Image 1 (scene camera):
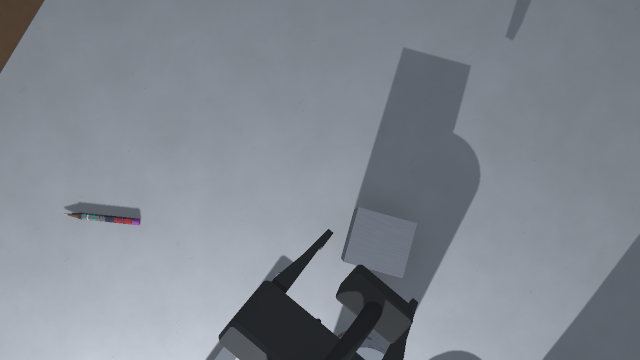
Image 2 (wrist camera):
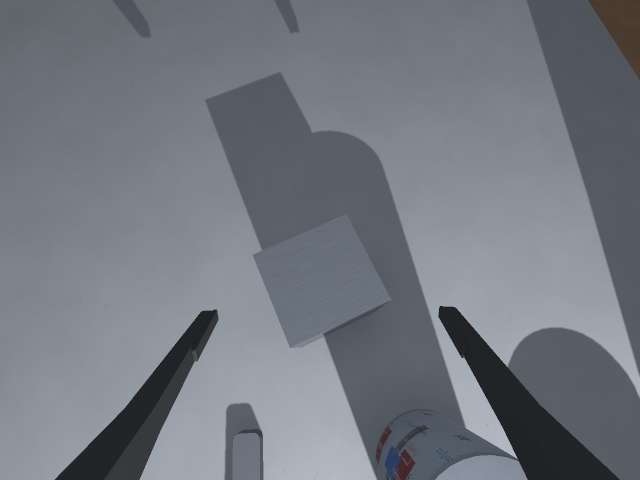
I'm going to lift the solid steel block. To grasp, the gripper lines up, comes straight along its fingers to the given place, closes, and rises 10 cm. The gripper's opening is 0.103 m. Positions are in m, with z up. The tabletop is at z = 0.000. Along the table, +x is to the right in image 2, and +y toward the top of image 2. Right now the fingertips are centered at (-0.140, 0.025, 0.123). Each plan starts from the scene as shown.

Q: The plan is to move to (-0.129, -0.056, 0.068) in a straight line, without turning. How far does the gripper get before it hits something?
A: About 0.054 m

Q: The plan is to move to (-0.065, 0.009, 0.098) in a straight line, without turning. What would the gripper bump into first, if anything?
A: Nothing

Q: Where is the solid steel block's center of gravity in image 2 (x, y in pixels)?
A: (321, 287)

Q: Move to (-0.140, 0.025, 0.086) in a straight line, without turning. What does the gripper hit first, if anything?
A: Nothing
